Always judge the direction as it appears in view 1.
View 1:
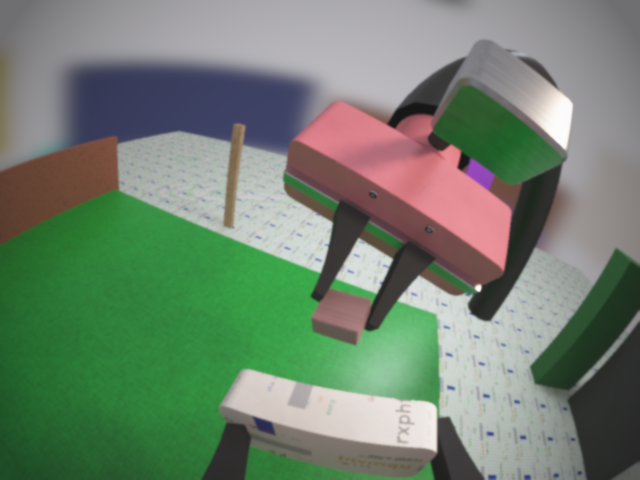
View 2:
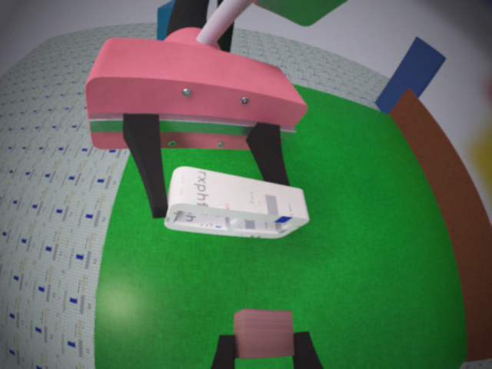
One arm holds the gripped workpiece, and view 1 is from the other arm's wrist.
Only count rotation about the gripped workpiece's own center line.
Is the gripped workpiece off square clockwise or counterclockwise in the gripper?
counterclockwise

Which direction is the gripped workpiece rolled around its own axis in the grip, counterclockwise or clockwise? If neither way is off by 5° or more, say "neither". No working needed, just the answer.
counterclockwise
